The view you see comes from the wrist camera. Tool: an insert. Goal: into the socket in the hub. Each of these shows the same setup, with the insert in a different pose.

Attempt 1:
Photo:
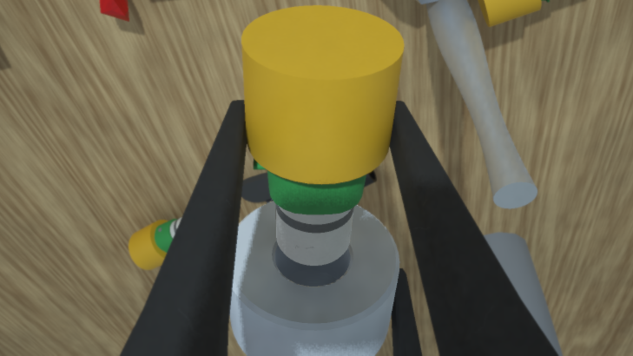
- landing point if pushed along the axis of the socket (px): (312, 253)

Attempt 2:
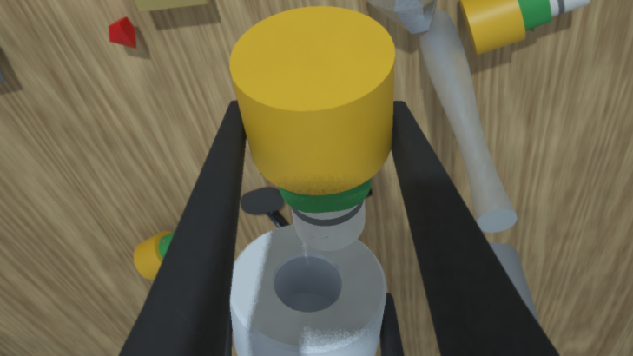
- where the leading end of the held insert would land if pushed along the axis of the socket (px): (325, 279)
